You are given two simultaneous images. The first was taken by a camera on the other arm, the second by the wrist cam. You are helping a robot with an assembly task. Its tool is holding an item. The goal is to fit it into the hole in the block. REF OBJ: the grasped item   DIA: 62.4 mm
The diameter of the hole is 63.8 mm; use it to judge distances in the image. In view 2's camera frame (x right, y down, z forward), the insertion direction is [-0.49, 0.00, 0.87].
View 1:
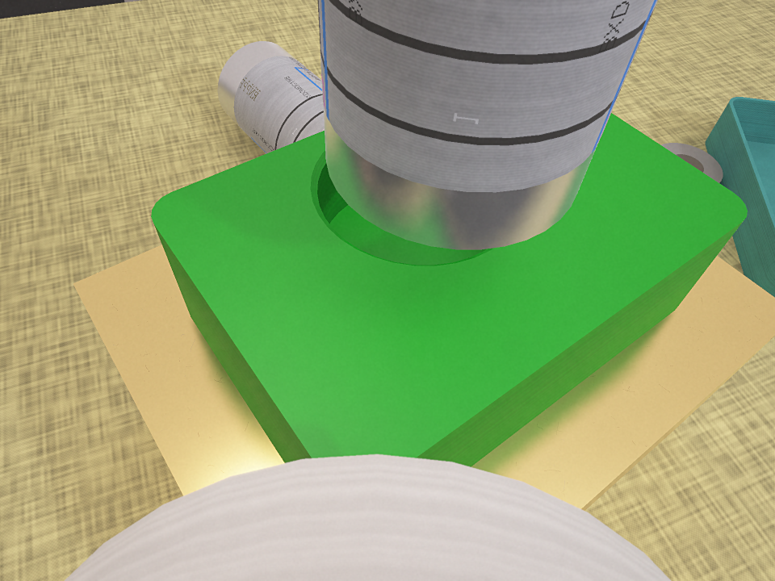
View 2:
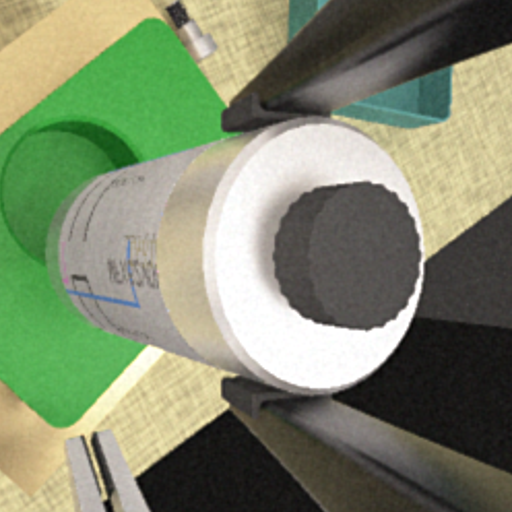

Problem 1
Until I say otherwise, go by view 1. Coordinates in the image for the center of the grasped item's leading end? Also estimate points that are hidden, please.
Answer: (451, 161)
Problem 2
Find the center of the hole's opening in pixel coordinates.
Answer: (417, 184)
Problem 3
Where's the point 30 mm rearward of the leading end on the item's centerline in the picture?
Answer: (471, 48)
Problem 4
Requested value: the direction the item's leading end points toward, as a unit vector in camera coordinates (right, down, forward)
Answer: [-0.05, 0.61, 0.79]
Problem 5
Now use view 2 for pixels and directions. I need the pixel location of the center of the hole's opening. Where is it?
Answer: (81, 195)
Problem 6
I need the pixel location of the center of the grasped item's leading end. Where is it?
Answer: (124, 252)
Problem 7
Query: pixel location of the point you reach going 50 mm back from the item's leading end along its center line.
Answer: (181, 253)
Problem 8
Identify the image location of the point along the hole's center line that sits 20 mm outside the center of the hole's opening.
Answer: (96, 191)
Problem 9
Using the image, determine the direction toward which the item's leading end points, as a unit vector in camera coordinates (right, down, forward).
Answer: [-0.49, 0.00, 0.87]
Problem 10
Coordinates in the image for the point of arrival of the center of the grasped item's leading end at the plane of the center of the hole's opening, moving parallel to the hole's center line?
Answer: (98, 251)
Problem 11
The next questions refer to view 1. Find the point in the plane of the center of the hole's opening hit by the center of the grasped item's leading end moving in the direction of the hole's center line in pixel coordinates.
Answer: (437, 242)
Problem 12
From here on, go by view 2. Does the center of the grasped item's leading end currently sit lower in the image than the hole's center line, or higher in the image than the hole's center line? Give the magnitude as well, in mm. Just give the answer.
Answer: lower, 24.8 mm
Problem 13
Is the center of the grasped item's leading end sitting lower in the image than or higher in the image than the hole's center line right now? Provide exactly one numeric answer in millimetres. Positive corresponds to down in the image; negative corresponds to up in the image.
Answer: +24.8
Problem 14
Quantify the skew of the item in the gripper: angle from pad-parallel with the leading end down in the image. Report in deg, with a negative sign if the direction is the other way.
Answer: 0
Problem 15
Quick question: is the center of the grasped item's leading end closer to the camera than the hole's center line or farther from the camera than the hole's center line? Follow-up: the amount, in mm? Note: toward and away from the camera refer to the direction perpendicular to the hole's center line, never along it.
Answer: farther, 4.8 mm
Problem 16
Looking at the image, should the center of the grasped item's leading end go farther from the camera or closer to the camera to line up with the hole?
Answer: closer
